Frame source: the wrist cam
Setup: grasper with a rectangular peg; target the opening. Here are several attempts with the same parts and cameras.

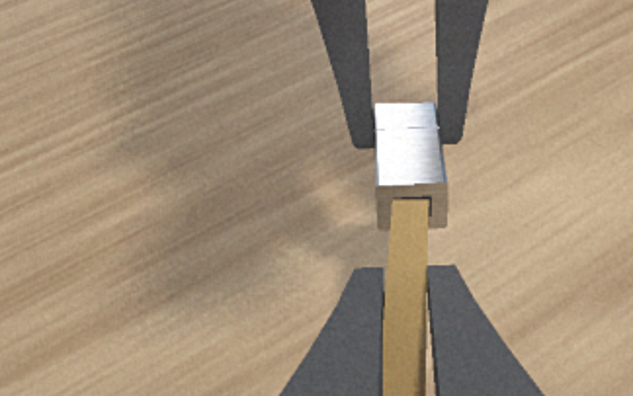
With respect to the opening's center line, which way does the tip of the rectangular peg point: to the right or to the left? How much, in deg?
right, 5°
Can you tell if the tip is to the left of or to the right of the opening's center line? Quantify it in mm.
0 mm
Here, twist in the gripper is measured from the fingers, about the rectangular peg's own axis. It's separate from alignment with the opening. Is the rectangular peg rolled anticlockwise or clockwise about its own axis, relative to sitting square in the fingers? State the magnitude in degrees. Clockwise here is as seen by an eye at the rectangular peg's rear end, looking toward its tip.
0°
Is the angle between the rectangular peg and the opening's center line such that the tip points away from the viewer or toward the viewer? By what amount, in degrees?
away, 1°
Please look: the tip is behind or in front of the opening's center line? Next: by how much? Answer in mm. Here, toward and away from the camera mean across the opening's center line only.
in front, 6 mm

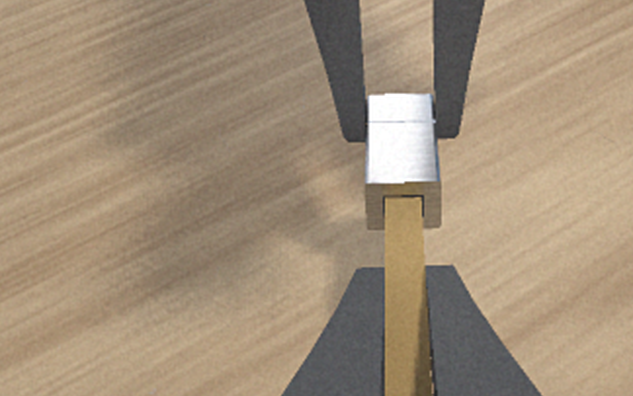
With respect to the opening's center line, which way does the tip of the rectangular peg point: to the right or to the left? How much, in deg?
0°
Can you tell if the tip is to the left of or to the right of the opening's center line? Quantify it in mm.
0 mm
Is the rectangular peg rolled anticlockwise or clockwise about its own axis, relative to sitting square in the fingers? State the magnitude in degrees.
0°
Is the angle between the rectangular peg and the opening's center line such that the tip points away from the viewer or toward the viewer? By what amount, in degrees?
0°
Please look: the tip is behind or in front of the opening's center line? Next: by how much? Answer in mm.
0 mm

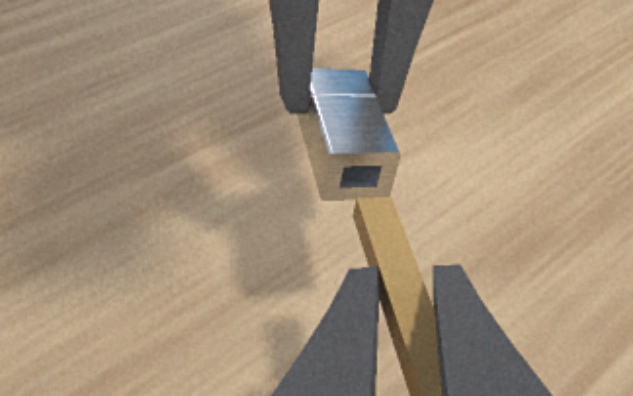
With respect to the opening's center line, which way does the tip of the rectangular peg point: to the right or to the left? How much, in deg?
0°
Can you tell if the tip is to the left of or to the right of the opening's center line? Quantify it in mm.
0 mm
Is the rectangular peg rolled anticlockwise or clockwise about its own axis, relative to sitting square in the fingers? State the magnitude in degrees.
clockwise, 14°
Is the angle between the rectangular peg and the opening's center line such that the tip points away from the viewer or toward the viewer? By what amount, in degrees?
0°
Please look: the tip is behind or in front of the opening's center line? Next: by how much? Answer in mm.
0 mm

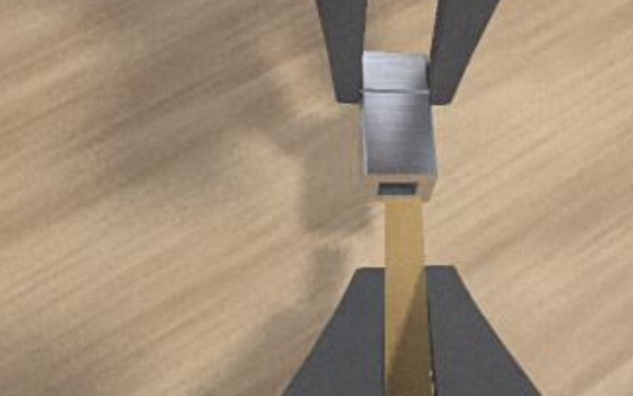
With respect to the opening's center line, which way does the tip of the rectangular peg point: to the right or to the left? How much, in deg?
right, 1°
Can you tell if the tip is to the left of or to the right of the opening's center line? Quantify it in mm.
right, 1 mm
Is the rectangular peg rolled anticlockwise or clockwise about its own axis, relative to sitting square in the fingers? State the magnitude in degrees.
0°
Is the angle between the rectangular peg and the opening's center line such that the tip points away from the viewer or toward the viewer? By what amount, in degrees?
away, 22°
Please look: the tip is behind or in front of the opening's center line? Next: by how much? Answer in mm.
in front, 5 mm

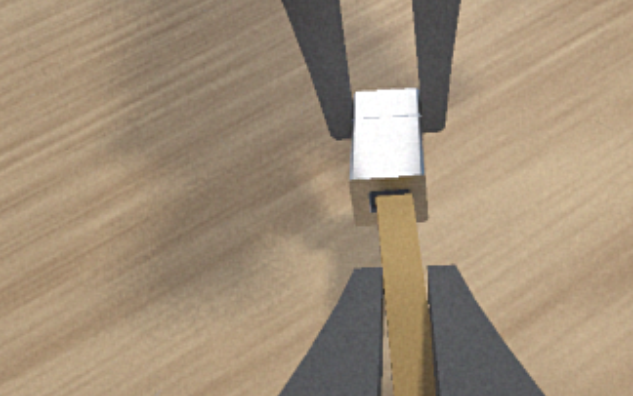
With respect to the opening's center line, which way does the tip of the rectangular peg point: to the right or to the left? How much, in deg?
left, 4°
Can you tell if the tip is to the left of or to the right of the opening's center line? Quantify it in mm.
right, 1 mm
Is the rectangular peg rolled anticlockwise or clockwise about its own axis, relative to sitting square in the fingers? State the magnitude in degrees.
0°
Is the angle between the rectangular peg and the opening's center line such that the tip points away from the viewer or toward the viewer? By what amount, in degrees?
toward, 2°
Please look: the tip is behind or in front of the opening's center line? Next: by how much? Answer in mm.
in front, 1 mm

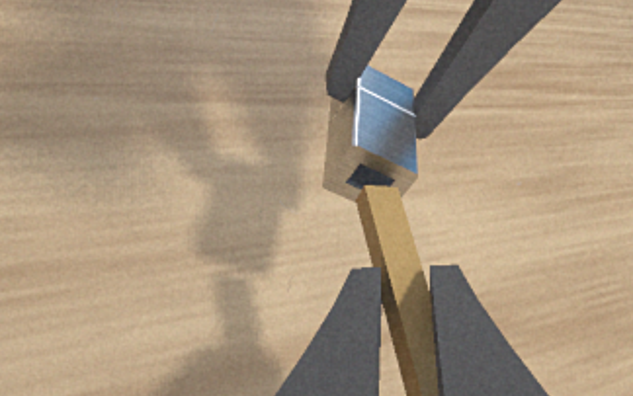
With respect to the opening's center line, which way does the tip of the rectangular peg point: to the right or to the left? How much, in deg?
left, 14°
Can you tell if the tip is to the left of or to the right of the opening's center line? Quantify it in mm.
right, 1 mm
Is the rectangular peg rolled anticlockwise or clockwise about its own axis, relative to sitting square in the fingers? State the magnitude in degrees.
clockwise, 25°
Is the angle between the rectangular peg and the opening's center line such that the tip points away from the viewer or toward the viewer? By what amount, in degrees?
toward, 13°

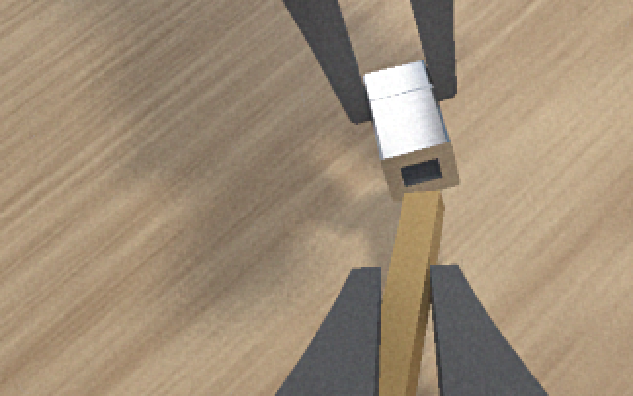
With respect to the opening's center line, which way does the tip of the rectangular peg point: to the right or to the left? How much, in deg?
right, 18°
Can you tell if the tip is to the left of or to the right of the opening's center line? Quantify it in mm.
left, 1 mm
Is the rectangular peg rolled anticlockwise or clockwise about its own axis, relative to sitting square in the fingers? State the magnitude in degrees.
anticlockwise, 15°
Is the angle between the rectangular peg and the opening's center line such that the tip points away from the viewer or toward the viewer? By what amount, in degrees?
0°
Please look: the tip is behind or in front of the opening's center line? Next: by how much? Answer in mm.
in front, 2 mm
